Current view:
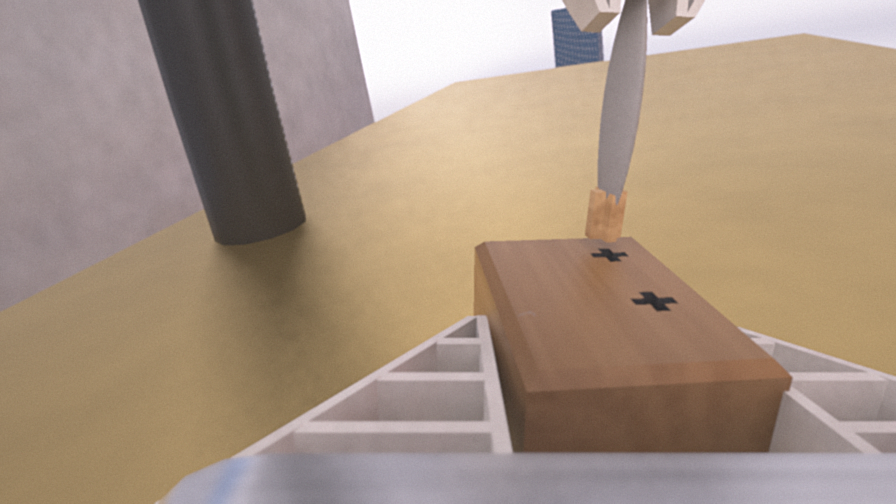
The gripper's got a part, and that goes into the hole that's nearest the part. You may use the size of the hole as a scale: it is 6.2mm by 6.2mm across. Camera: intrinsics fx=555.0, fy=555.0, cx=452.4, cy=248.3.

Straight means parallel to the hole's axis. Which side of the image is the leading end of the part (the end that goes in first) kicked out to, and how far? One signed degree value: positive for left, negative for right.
2°

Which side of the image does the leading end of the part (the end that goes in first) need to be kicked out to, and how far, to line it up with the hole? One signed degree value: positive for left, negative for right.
-2°

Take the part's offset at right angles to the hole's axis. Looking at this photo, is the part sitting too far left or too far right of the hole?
It's sitting too far left.

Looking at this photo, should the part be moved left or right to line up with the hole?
It should be moved right.

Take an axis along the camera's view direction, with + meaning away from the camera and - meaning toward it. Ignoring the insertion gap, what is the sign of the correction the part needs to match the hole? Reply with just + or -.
-
